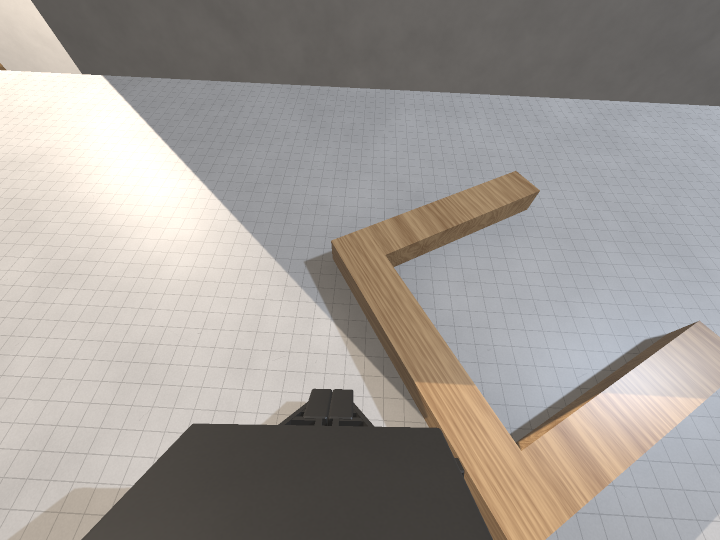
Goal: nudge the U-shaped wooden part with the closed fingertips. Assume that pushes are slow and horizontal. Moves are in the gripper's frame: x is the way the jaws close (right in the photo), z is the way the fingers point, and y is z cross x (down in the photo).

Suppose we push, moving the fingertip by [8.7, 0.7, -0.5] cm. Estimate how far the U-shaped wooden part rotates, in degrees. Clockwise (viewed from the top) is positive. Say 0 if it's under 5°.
-20
